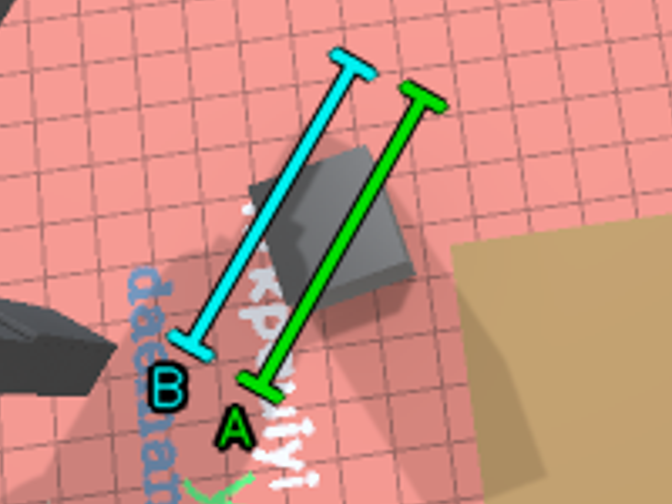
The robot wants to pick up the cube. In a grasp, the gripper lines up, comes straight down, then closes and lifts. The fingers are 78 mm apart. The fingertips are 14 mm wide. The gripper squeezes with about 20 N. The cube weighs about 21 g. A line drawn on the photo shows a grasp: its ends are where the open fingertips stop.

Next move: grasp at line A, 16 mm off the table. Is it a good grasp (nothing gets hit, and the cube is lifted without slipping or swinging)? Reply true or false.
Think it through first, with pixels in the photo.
Open fingertips: (260, 387) and (423, 97)
Way in: clear.
The fingers overlap it by 13 mm from their tips.
Width at the pads: 39 mm
Once gripped, the pads press on it head-on.
Weight: about 21 g
Center of mass: (335, 232), 2 mm horizontally from the middle of where it's gripped
The pads can hold that.
Answer: true
